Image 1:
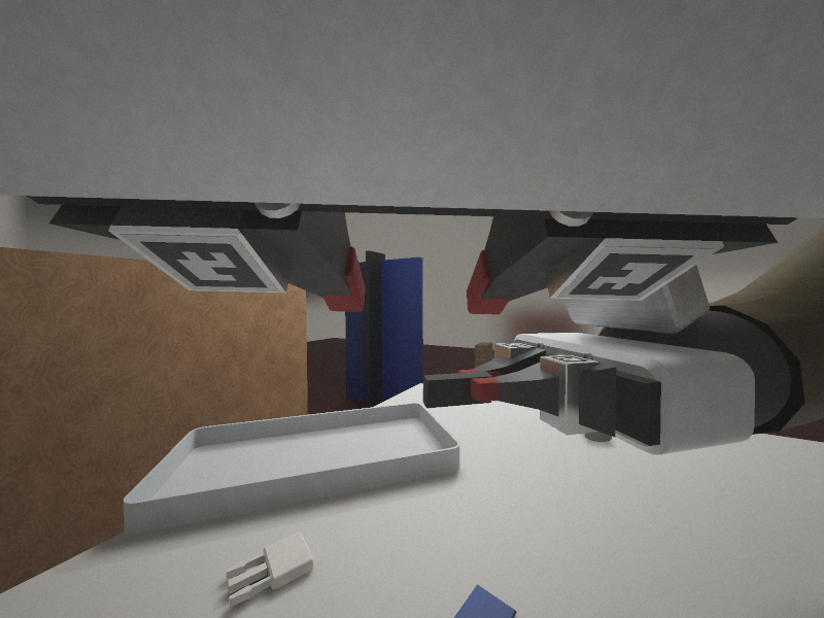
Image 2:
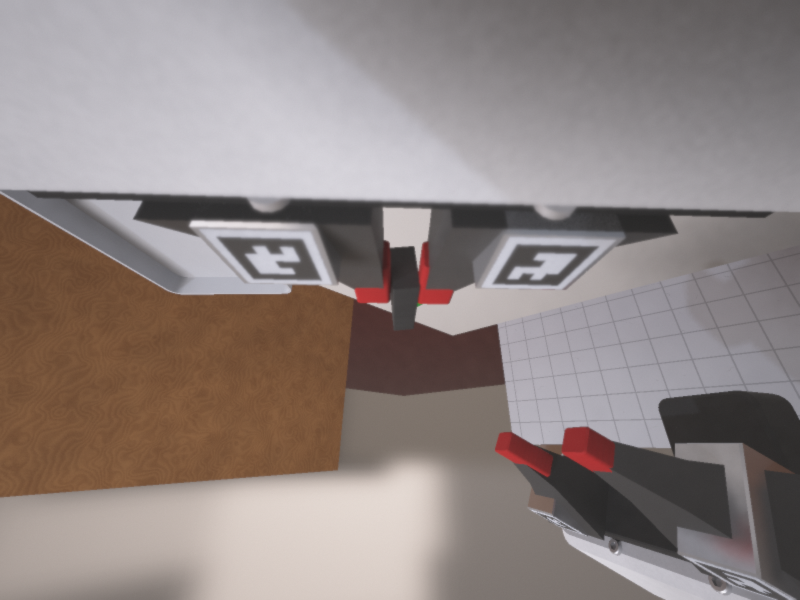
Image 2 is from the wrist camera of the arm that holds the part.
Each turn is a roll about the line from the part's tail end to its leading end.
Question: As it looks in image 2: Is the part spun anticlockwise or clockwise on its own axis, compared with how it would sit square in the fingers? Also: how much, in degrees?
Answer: 7 deg anticlockwise
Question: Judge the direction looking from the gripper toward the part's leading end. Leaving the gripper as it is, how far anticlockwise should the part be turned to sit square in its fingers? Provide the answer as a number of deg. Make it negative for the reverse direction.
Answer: -7
